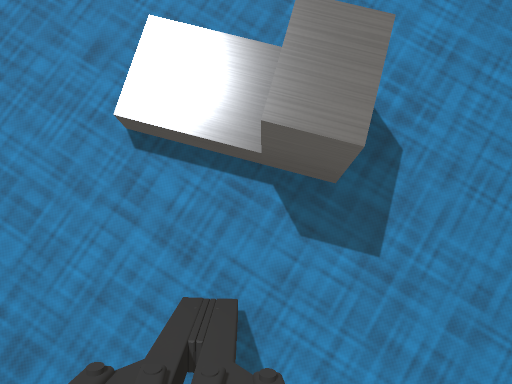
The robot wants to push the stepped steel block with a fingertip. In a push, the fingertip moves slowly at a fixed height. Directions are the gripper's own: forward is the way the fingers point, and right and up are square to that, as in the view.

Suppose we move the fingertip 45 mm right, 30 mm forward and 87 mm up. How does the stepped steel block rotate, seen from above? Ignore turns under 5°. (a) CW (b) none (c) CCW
c
